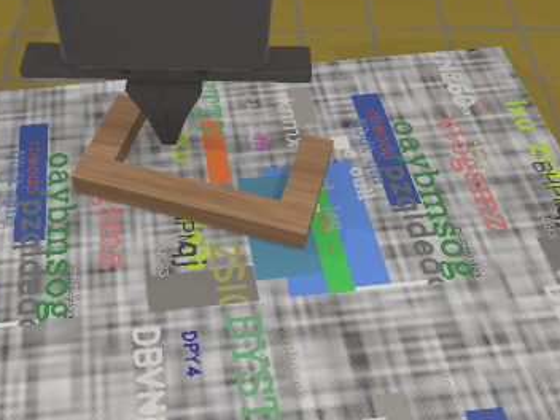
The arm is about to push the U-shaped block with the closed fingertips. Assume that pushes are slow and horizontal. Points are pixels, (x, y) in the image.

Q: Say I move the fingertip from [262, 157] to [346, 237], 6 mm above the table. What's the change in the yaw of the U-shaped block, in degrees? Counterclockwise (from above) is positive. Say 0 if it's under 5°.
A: -22
